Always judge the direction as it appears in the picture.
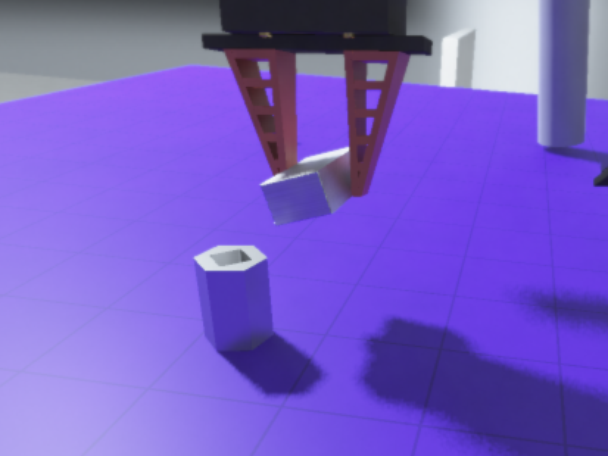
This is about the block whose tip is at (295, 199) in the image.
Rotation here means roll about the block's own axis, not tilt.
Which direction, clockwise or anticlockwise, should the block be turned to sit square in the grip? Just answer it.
clockwise
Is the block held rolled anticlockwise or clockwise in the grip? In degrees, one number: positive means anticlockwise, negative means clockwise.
15
